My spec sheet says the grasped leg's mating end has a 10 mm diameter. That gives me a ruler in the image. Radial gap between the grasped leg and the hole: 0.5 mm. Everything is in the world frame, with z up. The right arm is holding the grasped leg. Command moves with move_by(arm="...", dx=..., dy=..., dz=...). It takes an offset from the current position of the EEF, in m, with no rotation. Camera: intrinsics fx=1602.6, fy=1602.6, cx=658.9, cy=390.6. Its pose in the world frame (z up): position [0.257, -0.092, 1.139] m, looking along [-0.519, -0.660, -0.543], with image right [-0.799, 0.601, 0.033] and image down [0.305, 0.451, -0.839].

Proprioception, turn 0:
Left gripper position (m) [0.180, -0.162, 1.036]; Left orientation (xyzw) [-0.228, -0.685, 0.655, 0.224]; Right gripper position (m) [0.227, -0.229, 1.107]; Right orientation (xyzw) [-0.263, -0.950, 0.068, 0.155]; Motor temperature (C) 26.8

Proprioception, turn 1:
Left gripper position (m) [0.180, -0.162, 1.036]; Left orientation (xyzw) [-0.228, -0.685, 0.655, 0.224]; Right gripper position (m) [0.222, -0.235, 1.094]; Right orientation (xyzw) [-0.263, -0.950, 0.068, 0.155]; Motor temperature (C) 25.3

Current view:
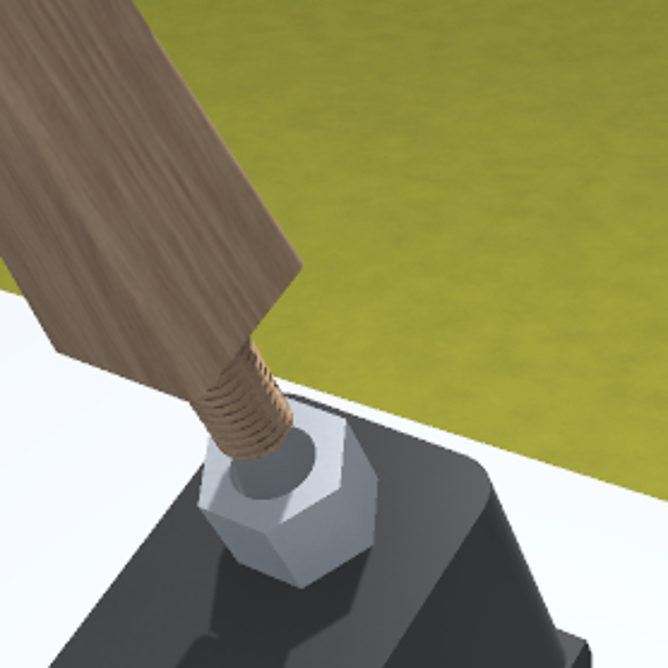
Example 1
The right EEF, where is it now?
[0.222, -0.235, 1.094]
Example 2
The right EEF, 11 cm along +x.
move_by(arm="right", dx=0.110, dy=0.000, dz=0.000)
